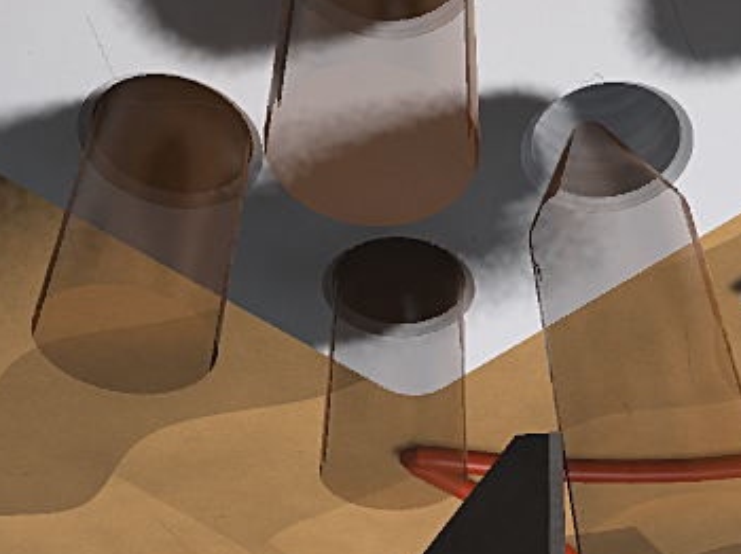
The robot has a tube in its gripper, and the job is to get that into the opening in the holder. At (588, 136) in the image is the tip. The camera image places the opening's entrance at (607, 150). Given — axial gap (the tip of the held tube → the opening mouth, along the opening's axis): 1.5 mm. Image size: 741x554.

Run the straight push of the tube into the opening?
No. Swing the tube's rear end 4° to the left, pivoting on its tip. Move the tube 2 mm to the right and 4 mm away from the viewer. Then slide it straight in.

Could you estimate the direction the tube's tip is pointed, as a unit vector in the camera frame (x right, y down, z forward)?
[-0.11, -0.78, 0.62]

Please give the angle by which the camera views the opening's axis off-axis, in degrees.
42

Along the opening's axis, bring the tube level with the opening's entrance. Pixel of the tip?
(587, 129)

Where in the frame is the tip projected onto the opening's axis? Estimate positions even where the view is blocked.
(608, 157)
